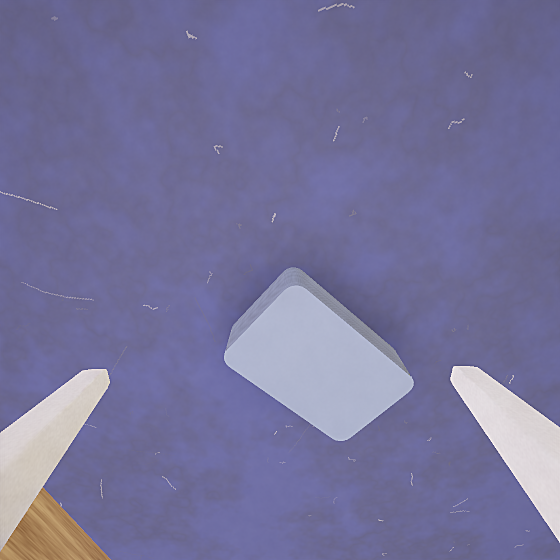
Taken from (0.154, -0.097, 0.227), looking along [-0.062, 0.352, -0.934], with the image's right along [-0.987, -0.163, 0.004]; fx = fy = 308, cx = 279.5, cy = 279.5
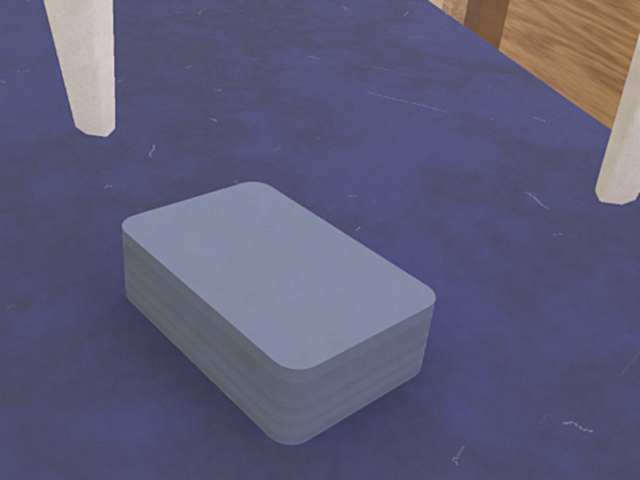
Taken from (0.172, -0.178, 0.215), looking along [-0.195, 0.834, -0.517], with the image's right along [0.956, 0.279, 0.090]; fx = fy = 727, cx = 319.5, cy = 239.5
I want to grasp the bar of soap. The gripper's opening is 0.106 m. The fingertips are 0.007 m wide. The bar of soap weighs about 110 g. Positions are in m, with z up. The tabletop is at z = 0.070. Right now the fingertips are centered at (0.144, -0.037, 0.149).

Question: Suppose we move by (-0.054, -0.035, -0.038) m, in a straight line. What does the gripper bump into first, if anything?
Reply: Nothing

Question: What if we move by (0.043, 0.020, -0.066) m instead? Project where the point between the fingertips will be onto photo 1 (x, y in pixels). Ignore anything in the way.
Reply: (192, 313)
